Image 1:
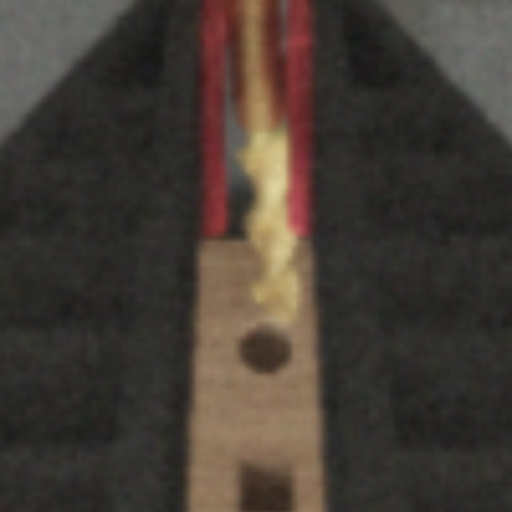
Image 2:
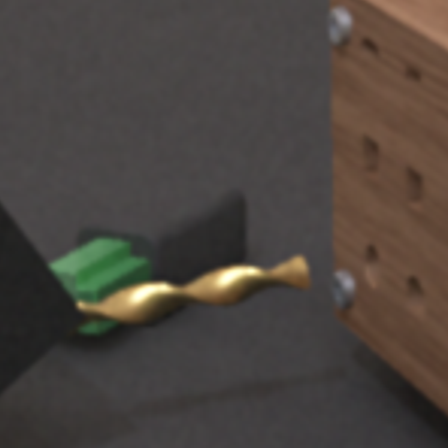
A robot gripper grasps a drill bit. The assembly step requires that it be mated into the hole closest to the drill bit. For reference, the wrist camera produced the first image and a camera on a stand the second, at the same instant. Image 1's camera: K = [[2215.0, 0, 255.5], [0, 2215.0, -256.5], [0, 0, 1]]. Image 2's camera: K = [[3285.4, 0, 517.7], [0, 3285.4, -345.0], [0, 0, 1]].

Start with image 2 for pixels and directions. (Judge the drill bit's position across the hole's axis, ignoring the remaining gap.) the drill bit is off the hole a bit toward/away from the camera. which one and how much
away, 1 mm

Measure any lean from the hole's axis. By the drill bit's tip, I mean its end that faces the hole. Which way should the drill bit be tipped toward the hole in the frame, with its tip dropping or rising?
dropping

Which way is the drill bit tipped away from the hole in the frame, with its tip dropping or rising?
rising

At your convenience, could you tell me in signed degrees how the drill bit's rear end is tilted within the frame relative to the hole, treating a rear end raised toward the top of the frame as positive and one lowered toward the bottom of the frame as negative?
-2.5°

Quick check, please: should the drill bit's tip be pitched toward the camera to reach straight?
Yes

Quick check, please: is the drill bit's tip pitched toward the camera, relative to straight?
No

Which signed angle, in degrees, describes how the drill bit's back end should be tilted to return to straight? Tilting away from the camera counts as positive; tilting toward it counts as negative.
+1.7°
